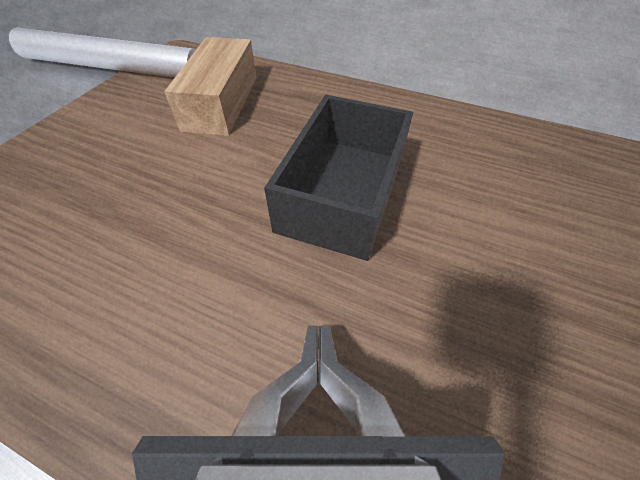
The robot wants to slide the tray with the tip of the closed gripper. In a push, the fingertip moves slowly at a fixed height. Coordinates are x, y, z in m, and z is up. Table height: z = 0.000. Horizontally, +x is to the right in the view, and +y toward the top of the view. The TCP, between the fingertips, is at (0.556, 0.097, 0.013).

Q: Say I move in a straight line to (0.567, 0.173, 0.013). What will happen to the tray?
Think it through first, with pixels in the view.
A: The push goes from (318, 335) to (337, 212).
In the view, it goes mostly up.
The center of mass is at (344, 175).
The push's line passes through the center of mass.
Pushing up, through the center of mass, slides it with almost no turn.
Answer: It slides along with almost no turn.
